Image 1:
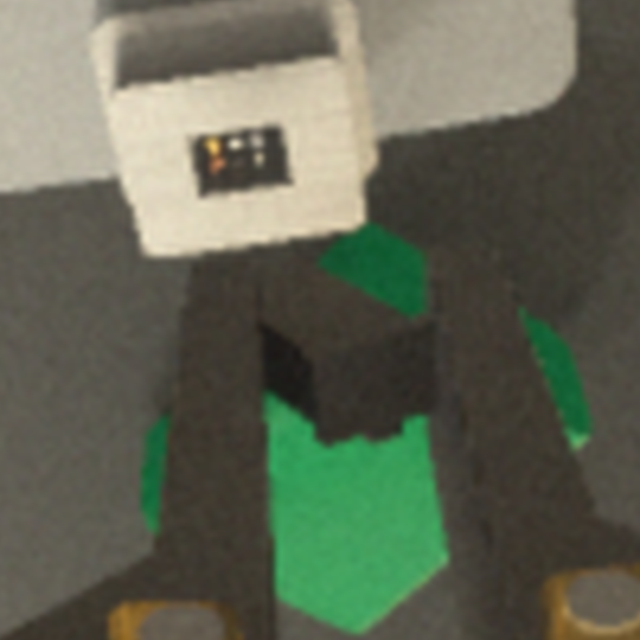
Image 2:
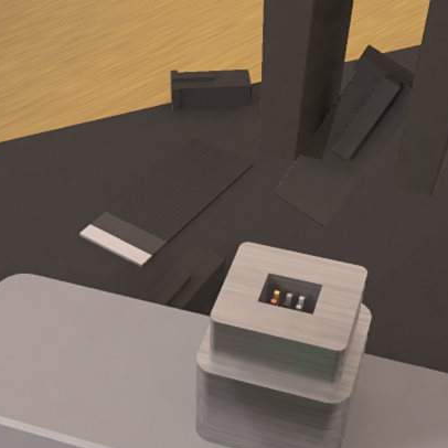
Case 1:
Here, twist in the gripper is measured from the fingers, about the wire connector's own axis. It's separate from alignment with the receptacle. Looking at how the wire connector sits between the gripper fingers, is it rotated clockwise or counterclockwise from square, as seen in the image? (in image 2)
Counterclockwise
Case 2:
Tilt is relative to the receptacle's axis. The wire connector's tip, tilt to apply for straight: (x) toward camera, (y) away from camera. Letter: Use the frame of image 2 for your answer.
y
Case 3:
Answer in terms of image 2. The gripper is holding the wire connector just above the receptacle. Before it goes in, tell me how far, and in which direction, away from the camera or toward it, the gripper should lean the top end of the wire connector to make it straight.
13.9 degrees, toward the camera
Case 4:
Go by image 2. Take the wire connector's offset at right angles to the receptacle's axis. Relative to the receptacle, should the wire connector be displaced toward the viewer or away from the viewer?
Away from the viewer
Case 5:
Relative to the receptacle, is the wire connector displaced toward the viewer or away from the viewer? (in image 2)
Toward the viewer
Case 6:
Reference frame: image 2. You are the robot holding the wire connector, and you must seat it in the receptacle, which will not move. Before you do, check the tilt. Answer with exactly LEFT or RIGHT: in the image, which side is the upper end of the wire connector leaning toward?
RIGHT
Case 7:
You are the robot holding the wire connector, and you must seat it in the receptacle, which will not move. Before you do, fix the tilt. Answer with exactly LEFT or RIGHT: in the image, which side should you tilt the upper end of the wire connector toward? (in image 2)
LEFT
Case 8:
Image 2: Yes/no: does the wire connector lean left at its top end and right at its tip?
no
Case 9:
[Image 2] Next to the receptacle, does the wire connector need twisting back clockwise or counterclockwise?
counterclockwise
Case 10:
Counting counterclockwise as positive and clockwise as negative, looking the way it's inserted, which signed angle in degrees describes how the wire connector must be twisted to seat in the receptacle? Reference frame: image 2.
3.6°
